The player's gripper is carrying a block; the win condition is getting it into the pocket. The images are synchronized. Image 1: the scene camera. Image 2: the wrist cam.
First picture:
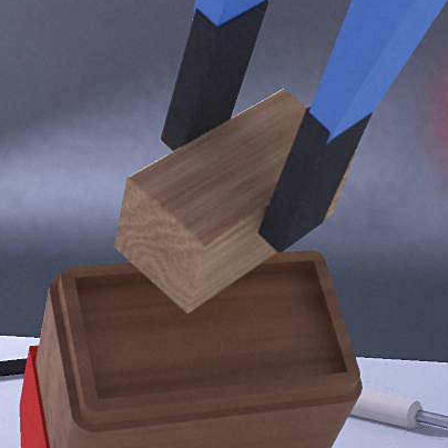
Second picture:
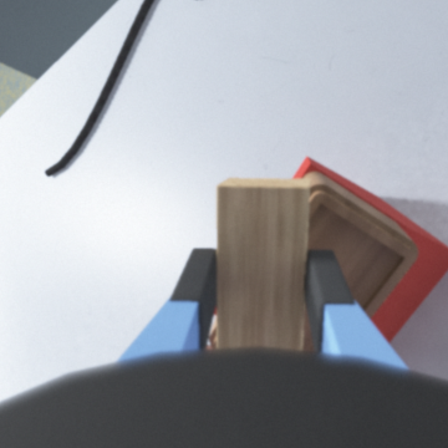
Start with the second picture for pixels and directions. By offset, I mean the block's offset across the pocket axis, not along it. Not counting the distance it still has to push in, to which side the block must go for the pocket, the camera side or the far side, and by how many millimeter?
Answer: To the far side, 17 mm.

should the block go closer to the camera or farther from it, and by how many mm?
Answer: farther from the camera, 17 mm

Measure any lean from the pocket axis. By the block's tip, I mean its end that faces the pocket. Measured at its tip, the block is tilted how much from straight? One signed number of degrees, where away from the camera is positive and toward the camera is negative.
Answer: +2°

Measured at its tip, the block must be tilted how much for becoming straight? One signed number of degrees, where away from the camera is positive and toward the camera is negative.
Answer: -2°

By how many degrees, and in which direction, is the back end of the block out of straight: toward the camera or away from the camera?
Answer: 2°, toward the camera

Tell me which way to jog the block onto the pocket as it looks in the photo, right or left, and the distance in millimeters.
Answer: Right, 13 millimeters

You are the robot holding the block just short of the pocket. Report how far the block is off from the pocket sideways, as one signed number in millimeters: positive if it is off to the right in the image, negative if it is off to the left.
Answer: -13 mm

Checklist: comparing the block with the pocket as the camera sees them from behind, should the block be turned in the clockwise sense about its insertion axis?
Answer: Yes

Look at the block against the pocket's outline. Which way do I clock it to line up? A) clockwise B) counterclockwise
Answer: A

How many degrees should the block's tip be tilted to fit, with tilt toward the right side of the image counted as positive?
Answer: -3°

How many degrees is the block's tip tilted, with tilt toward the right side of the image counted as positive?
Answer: 3°
